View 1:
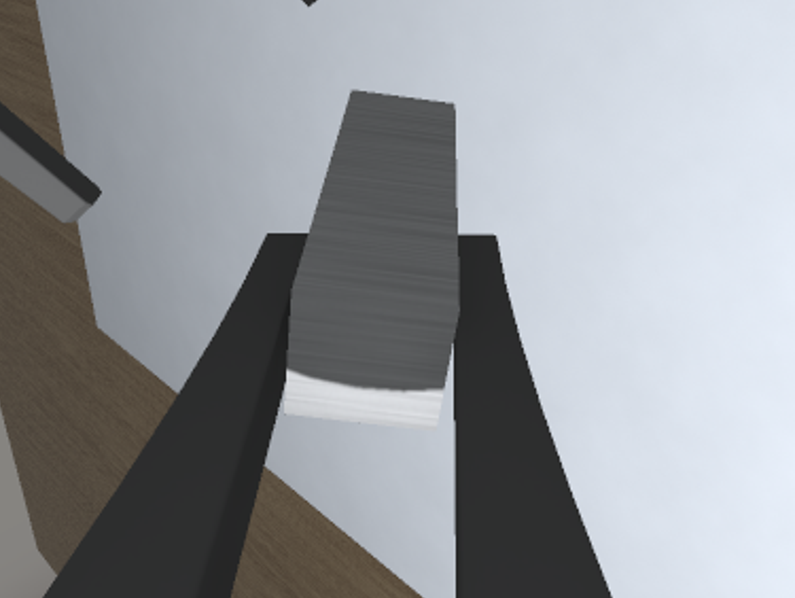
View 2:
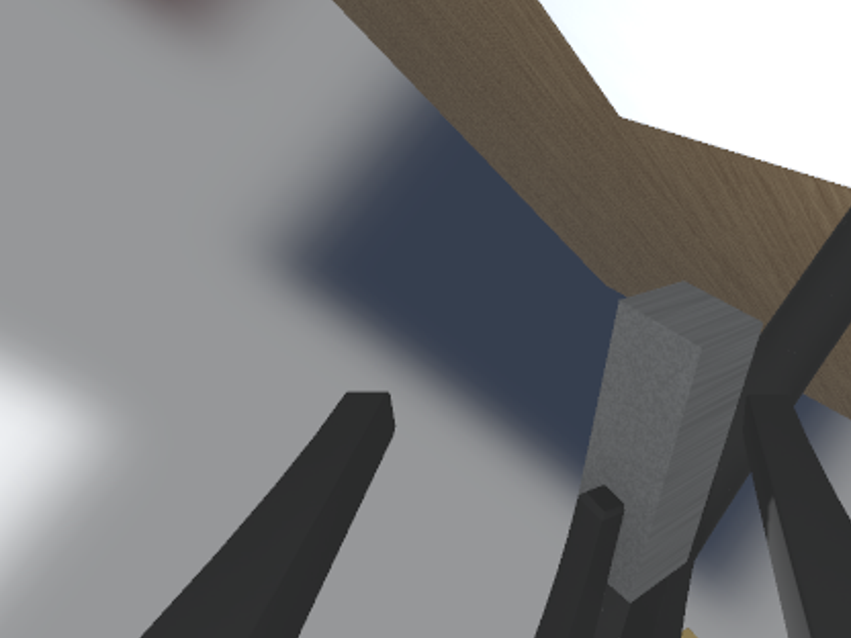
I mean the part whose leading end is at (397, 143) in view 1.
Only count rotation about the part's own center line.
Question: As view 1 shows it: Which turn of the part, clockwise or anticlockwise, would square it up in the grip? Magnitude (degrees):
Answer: anticlockwise, 8°
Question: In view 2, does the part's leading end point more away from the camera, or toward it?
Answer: toward
